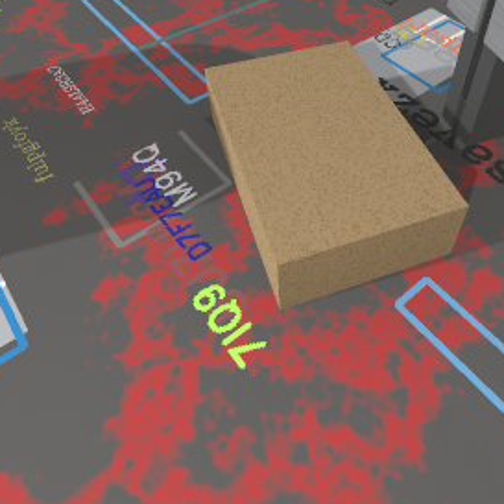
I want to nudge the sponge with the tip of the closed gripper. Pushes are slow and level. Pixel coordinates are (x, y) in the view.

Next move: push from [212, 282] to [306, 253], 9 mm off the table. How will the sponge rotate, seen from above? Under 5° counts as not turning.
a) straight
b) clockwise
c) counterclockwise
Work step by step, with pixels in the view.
In the view, it goes mostly right.
The center of mass is at [319, 155]. Projected to the push's height, it's at [318, 161].
The push's line passes below the center of mass.
Pushing right, below the center of mass, turns it counterclockwise.
Answer: c
